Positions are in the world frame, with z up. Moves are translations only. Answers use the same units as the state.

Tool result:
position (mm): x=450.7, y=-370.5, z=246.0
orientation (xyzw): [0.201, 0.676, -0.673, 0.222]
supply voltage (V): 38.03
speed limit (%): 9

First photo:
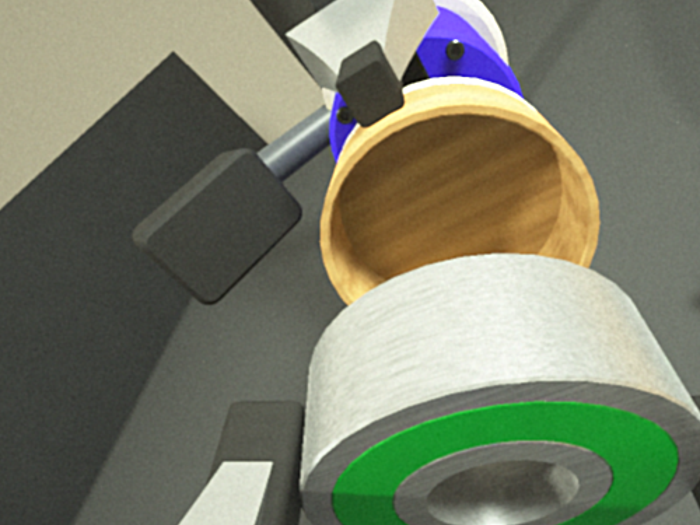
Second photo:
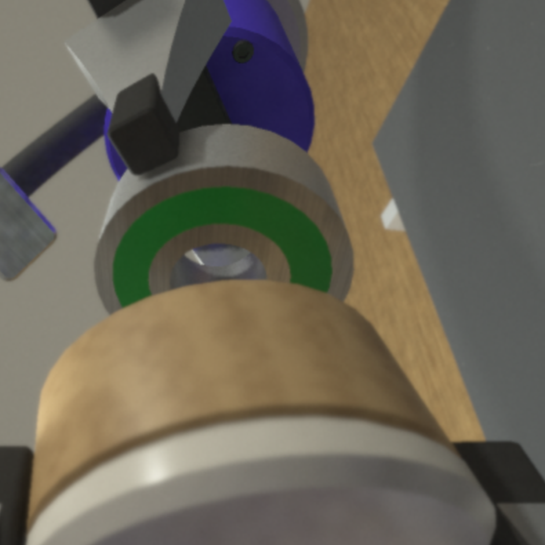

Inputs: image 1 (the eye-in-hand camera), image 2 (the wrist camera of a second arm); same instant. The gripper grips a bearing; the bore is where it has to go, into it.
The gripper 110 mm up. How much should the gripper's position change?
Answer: x=0.0, y=0.0, z=110.0

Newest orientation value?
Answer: [0.201, 0.676, -0.673, 0.222]
